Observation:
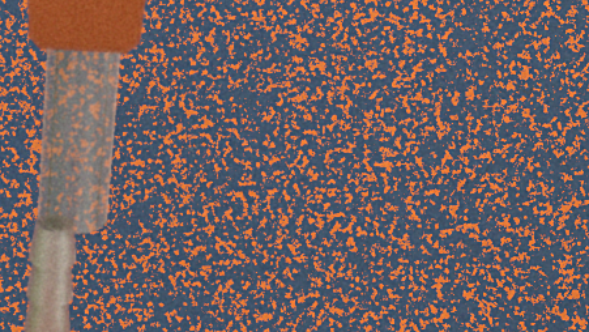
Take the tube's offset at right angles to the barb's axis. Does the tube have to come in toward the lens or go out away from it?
in

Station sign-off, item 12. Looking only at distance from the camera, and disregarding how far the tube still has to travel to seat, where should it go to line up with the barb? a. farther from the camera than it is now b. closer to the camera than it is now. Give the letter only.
b

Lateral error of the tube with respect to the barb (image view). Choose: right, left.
Right
